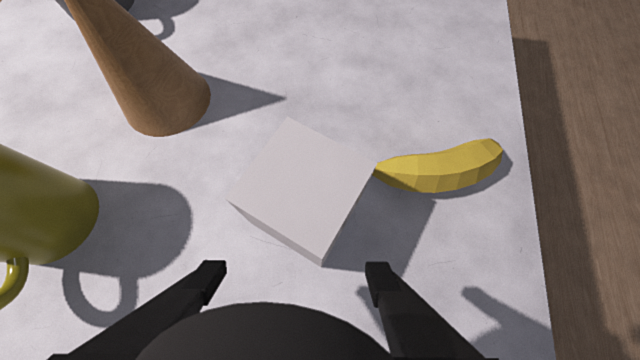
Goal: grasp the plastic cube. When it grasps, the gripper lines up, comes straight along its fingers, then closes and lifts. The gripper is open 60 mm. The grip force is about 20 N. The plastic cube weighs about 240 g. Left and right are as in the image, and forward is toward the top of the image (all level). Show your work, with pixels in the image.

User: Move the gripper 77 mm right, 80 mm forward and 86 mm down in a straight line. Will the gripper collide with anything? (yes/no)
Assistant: Path of the gripper's tip: (296, 267) to (398, 174)
Height above the table: 86 mm to 0 mm
After 36 mm, a finger hits the plastic cube at (279, 232).
Answer: yes
